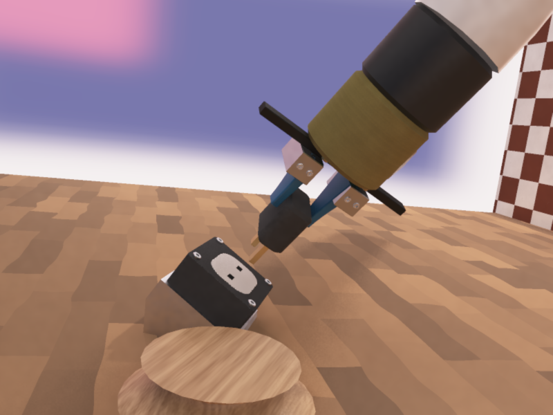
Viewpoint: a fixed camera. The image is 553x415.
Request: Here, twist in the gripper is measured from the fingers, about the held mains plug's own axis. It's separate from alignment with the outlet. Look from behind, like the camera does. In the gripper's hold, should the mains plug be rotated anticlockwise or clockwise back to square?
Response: It should be rotated anticlockwise by 8 degrees.
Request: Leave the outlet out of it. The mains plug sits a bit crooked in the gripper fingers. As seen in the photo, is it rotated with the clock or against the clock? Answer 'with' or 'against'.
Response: with
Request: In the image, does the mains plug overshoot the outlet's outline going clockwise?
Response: No.
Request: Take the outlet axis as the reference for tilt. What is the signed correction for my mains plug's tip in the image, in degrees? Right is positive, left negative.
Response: 4°
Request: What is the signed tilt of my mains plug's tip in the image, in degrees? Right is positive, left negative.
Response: -4°
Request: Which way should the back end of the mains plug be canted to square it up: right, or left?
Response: It should be canted left.
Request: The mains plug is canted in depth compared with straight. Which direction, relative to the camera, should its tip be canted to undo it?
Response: Toward the camera
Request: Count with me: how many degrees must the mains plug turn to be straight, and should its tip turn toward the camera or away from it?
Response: 8 degrees, toward the camera.
